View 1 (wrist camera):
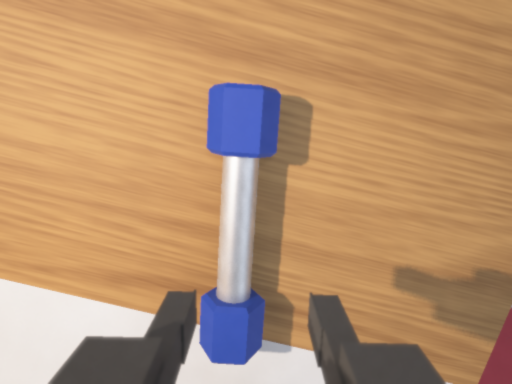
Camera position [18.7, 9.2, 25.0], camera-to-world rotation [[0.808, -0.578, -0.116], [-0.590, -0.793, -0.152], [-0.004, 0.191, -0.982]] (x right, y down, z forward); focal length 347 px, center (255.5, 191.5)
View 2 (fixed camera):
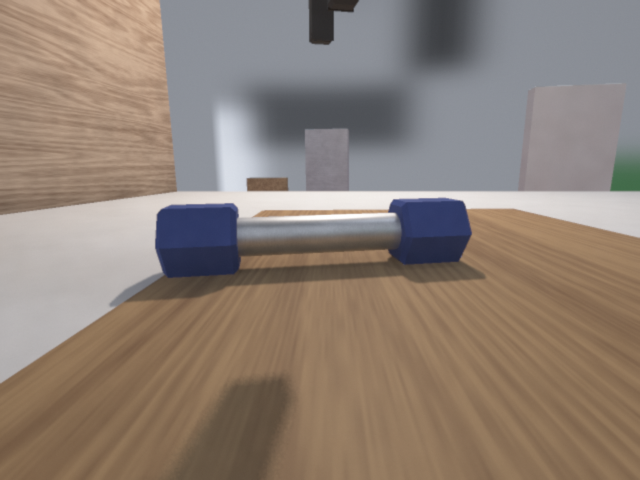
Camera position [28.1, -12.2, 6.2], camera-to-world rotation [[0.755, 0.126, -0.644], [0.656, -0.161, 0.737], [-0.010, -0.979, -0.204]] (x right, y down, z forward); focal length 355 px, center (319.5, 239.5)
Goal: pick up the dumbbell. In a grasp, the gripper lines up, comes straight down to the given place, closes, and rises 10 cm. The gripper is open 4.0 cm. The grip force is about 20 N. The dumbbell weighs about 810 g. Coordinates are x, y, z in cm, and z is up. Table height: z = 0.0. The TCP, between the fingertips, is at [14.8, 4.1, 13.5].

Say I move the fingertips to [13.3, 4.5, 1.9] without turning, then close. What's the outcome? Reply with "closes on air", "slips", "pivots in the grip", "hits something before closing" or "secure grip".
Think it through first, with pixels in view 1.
Open fingertips: [204, 227] and [262, 228]
Their height above the table: 1.9 cm
Way in: clear.
The fingers overlap it by 1.3 cm from their tips.
Width at the pads: 2.4 cm
Once gripped, the pads press on it head-on.
Weight: about 810 g
Center of mass: [237, 227], 0.1 cm horizontally from the middle of where it's gripped
The pads can hold that.
Answer: secure grip
